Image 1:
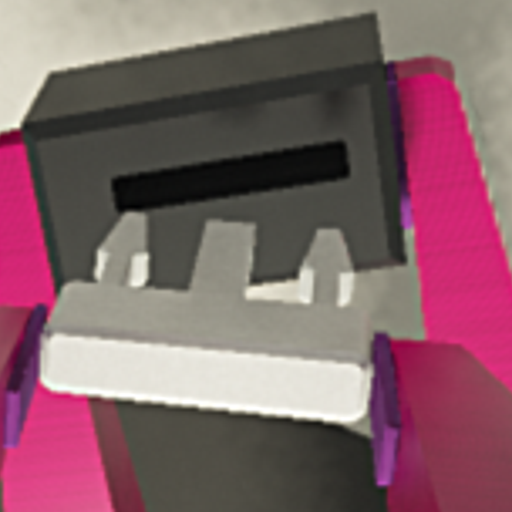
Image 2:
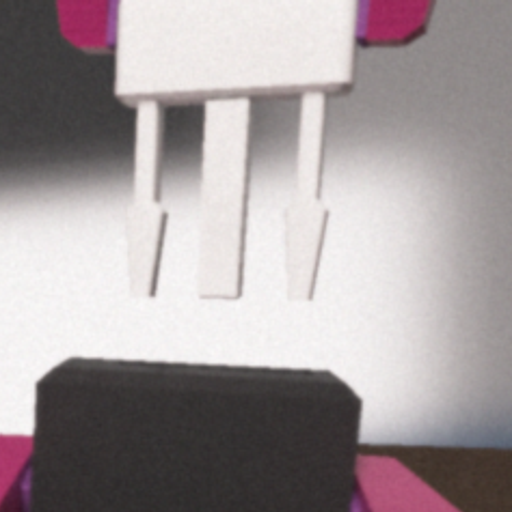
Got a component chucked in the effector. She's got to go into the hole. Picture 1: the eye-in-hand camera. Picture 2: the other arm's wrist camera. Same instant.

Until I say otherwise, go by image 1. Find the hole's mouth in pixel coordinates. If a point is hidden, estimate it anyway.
(228, 178)
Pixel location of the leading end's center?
(229, 239)
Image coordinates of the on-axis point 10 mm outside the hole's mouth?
(224, 201)
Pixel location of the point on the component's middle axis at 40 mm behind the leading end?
(203, 362)
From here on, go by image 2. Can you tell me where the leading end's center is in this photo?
(219, 299)
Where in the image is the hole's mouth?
(213, 367)
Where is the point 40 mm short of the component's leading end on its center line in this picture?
(235, 18)
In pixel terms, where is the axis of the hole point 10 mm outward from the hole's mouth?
(219, 304)
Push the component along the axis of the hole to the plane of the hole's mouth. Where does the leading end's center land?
(213, 370)
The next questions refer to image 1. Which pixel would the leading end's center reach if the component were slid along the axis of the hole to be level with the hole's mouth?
(233, 212)
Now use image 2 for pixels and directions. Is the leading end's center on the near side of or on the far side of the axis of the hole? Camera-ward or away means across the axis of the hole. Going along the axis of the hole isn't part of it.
Near side
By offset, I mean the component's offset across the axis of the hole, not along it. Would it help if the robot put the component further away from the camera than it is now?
Yes
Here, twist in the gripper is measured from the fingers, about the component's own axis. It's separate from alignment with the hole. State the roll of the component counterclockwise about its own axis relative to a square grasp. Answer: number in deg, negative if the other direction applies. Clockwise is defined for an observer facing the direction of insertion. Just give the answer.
0
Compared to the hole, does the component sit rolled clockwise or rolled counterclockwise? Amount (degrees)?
Clockwise, 14°
